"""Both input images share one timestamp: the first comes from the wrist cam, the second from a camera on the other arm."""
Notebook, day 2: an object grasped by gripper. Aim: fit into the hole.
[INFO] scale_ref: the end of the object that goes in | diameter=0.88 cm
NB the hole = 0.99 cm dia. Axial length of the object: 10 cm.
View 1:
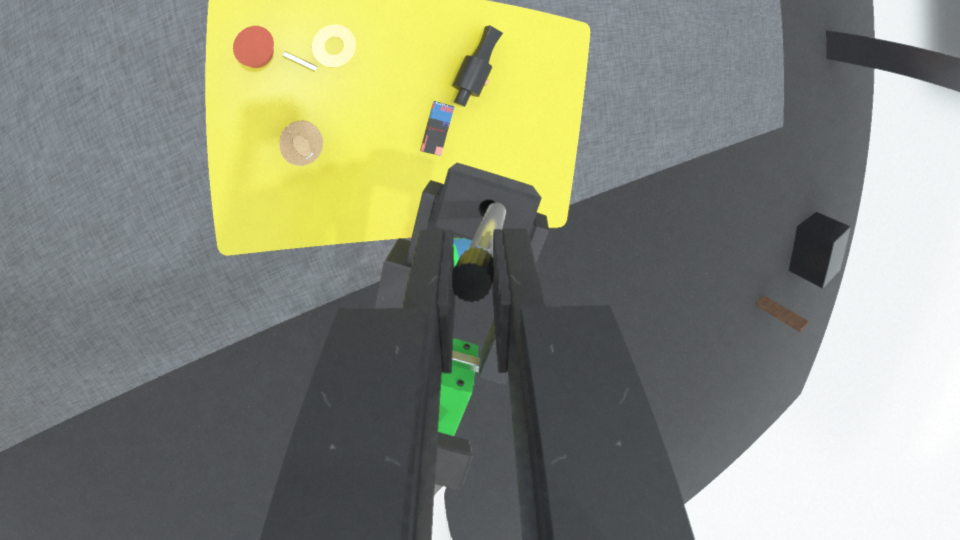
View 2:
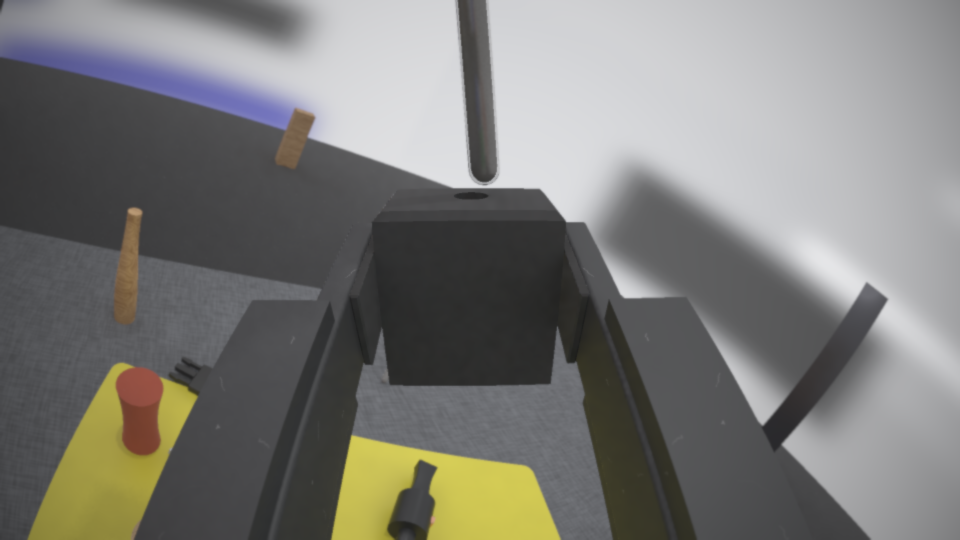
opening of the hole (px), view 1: [488, 209]
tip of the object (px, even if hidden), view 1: [497, 210]
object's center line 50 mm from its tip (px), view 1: [487, 235]
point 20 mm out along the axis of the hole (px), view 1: [488, 217]
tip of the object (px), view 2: [485, 184]
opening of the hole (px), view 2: [471, 195]
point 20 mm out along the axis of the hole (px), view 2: [470, 125]
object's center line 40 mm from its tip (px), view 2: [475, 43]
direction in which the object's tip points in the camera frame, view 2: [0.07, 0.90, 0.43]
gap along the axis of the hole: 2.9 mm
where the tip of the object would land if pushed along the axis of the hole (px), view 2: [485, 194]
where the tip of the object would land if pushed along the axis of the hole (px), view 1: [497, 209]
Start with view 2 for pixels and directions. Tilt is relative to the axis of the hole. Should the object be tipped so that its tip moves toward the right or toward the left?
Its tip should move toward the left.
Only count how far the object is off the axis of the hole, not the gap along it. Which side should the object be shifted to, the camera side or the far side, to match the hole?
The camera side, 1.4 mm.
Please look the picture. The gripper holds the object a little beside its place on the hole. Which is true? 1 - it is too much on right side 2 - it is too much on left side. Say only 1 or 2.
1
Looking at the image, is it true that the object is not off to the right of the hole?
No
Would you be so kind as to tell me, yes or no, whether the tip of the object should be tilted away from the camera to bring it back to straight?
No
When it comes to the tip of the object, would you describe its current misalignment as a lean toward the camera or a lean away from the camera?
Away
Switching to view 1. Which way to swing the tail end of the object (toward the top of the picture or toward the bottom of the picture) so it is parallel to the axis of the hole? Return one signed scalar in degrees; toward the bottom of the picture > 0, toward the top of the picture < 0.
-1
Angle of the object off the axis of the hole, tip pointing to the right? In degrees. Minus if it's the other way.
+4
